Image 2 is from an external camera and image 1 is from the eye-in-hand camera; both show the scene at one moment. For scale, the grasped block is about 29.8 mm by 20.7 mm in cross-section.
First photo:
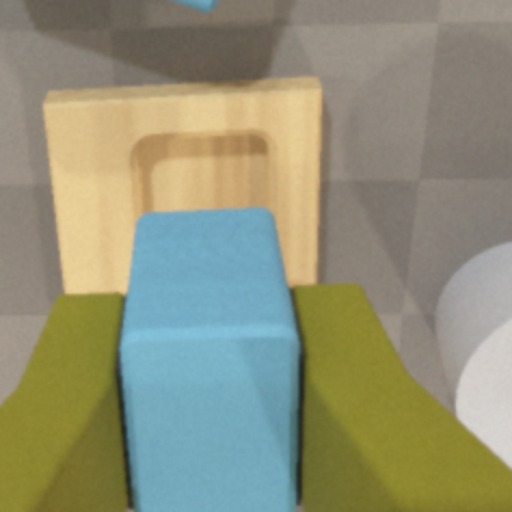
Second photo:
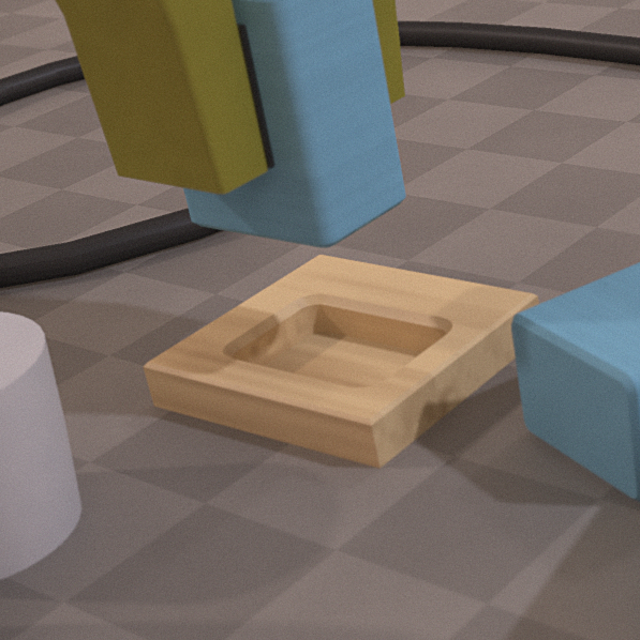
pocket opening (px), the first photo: (205, 227)
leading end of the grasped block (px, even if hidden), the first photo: (207, 297)
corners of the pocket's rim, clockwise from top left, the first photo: (136, 142), (269, 136), (269, 304), (147, 309)
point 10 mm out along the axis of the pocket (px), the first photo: (206, 250)
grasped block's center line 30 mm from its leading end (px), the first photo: (210, 402)
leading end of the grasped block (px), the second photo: (299, 213)
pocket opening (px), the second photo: (337, 337)
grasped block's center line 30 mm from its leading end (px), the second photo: (259, 26)
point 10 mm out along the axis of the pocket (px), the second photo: (326, 283)
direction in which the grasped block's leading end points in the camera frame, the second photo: [0.11, 0.86, 0.50]
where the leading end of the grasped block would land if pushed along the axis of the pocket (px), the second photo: (325, 334)
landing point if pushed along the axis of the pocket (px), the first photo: (205, 241)
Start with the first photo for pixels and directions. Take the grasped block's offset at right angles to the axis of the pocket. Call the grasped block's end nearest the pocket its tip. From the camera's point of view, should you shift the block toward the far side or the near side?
The near side
